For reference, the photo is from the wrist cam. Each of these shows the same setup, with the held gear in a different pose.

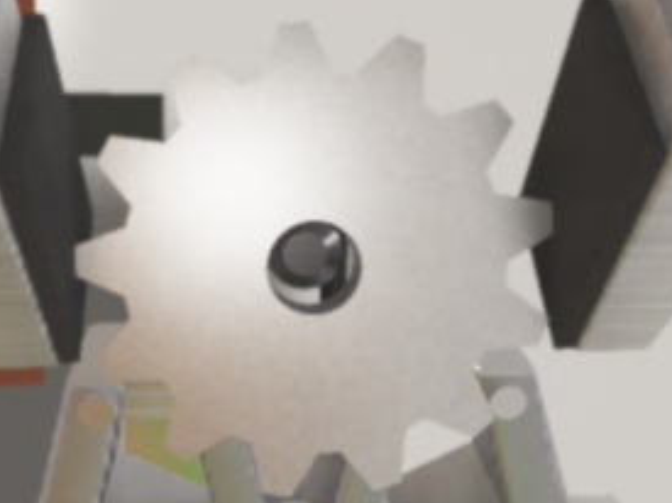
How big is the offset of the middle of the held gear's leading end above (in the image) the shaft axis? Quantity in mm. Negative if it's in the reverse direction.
0
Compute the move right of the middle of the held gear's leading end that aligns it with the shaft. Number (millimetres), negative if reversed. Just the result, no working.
0
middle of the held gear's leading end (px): [308, 259]
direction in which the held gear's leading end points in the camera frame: [0.03, -0.14, 0.99]

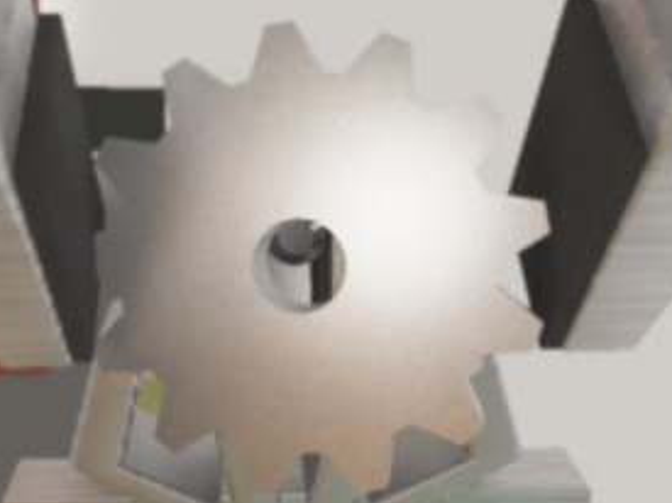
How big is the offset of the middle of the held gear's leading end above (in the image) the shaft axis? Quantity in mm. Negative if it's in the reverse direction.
0
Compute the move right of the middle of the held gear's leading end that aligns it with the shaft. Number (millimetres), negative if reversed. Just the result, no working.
0
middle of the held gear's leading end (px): [310, 260]
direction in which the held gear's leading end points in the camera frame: [0.23, -0.11, 0.97]

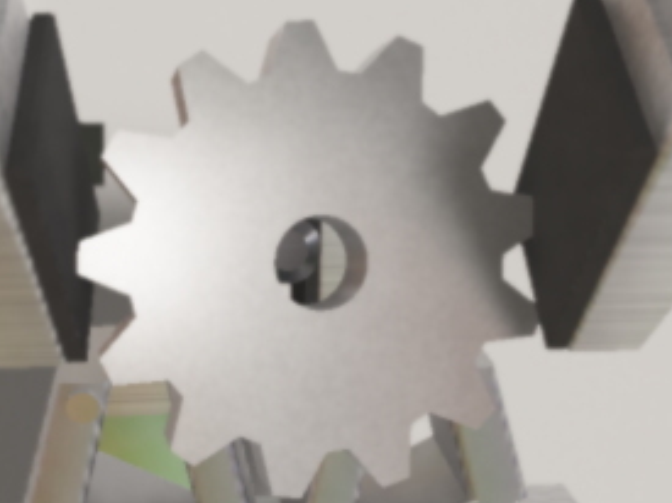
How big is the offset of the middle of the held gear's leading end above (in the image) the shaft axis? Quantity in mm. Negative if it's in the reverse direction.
0
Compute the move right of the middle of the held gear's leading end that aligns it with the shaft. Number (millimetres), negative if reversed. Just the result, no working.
0
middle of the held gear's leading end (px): [302, 261]
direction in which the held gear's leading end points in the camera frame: [-0.13, -0.06, 0.99]

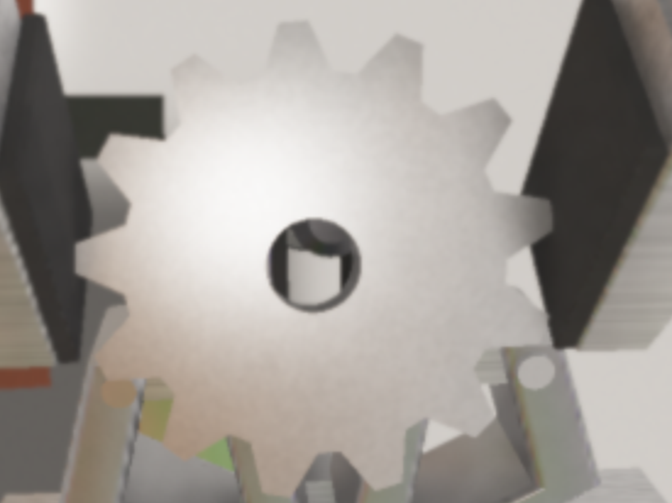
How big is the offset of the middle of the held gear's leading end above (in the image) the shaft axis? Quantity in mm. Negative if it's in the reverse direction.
-4
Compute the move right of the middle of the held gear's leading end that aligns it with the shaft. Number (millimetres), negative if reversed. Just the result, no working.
3
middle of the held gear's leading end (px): [308, 260]
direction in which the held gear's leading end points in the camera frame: [0.03, -0.11, 0.99]

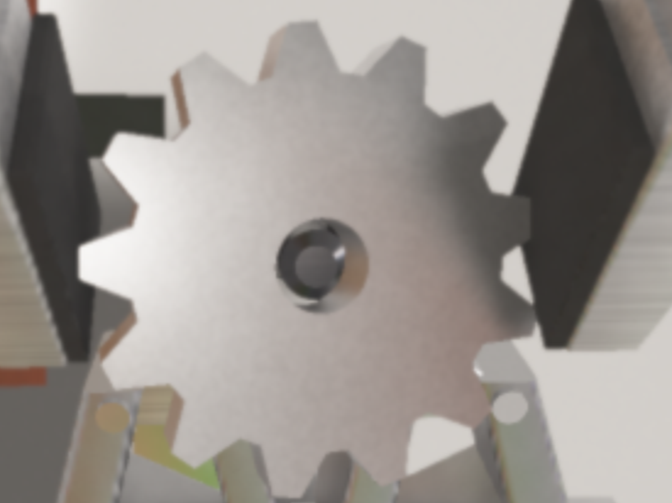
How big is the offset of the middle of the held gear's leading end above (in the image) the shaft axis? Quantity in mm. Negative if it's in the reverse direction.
2
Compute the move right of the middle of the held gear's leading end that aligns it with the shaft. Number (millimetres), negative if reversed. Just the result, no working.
2
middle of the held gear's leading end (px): [301, 260]
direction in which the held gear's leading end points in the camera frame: [-0.15, -0.11, 0.98]

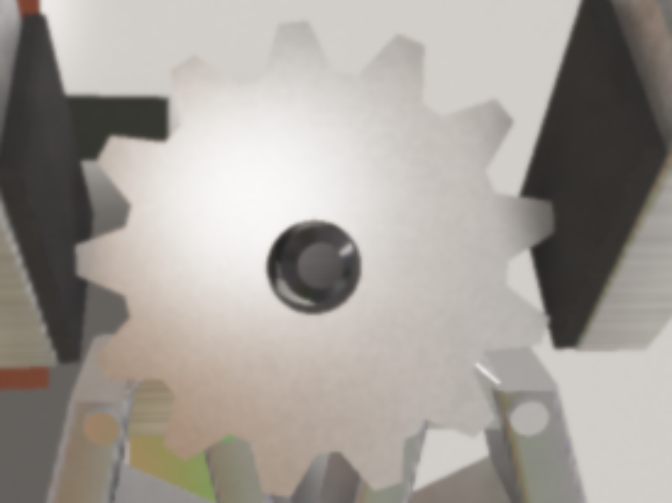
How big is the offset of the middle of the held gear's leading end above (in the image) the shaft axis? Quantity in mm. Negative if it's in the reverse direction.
1
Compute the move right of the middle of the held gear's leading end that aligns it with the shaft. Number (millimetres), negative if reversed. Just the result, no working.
1
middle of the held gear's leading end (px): [309, 259]
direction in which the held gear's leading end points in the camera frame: [0.05, -0.13, 0.99]

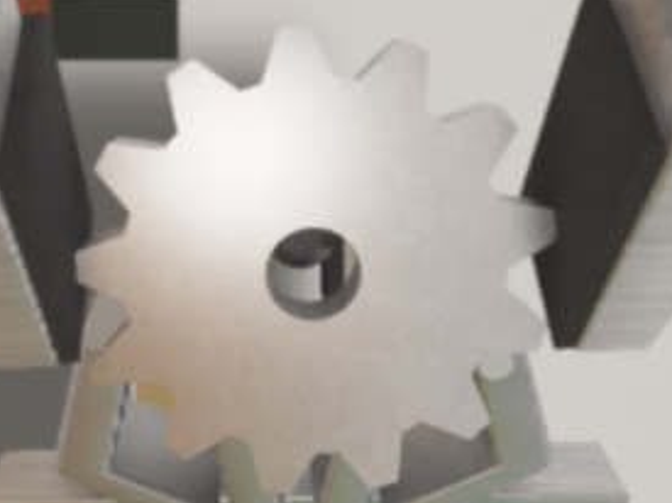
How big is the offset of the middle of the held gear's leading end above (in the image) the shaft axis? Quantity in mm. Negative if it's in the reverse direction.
0
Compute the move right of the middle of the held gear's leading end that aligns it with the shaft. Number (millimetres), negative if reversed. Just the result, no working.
0
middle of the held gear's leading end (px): [309, 257]
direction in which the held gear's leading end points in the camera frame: [0.05, -0.24, 0.97]

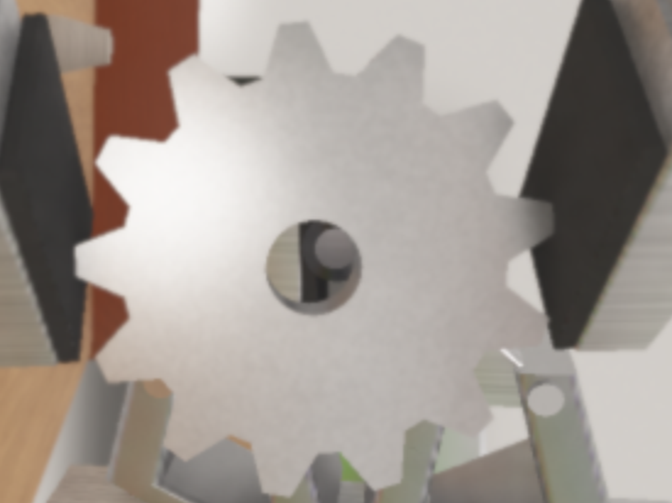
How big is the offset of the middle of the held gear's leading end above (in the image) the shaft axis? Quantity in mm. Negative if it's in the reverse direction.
0
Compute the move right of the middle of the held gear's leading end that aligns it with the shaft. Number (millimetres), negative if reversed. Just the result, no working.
1
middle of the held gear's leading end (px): [309, 259]
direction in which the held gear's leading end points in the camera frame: [0.04, -0.15, 0.99]
